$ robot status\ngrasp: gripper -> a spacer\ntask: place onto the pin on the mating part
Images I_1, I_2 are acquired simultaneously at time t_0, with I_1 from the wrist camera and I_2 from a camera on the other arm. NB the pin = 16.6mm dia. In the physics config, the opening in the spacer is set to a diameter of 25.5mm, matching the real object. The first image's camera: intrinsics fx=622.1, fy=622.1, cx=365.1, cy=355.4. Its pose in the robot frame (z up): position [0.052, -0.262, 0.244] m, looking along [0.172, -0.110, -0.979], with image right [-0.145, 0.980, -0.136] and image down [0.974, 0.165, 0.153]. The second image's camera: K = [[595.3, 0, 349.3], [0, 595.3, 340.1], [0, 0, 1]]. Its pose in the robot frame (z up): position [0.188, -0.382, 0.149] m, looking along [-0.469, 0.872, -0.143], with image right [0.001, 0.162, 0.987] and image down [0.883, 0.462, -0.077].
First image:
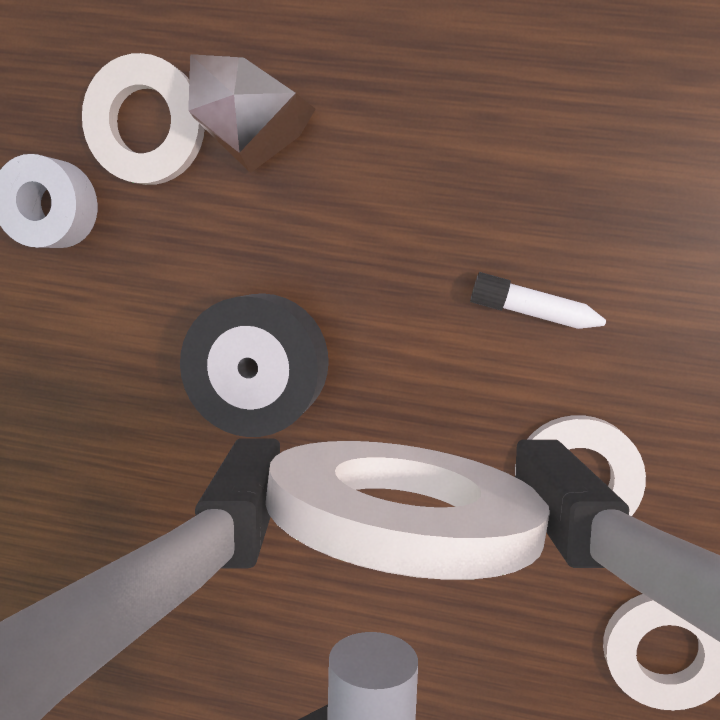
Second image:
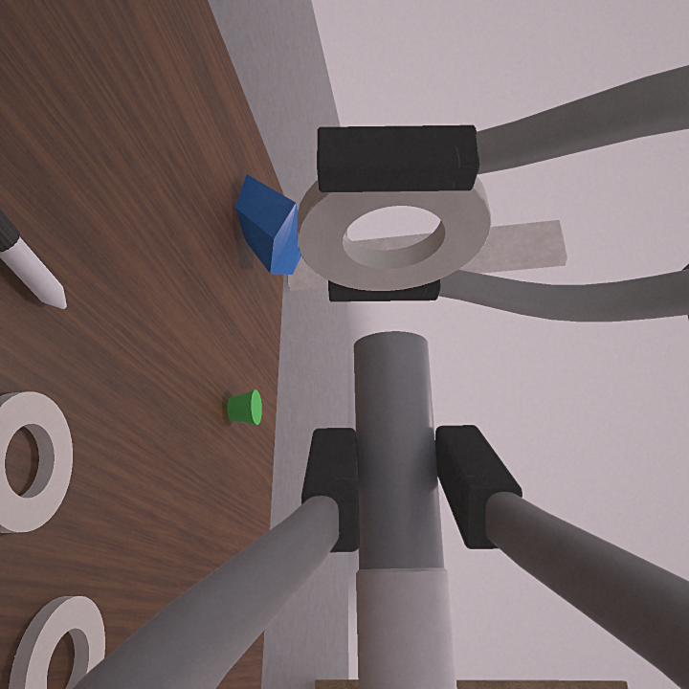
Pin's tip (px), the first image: (373, 658)
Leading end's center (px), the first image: (402, 513)
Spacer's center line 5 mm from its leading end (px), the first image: (406, 486)
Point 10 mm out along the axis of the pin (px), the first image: (375, 609)
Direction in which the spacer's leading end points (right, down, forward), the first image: [-0.13, 0.98, 0.11]
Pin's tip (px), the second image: (390, 345)
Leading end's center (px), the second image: (393, 239)
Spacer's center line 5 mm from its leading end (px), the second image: (392, 223)
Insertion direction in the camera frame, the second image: [0.02, 0.93, -0.37]
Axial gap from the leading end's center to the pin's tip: 0.0296 m
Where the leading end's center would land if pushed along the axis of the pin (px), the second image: (400, 351)
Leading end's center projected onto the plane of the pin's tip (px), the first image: (396, 667)

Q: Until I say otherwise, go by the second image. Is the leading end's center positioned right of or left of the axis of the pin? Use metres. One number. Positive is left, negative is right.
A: -0.0020

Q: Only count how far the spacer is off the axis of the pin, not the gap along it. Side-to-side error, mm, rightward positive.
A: 2.0 mm

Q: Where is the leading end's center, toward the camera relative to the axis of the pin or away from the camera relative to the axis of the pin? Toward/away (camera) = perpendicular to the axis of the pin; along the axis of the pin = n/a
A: Away

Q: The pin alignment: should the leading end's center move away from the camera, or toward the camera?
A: Toward

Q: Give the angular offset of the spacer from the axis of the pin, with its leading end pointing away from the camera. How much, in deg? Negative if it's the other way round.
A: -6

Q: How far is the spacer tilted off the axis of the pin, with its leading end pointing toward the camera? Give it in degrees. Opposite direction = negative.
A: 6

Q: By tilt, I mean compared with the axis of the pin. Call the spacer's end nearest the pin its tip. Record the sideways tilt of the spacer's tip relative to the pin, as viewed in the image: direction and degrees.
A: Right, 3°

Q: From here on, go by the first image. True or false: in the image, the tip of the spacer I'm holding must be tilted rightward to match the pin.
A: True

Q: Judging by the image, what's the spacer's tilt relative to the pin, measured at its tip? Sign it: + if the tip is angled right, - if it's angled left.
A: -6°
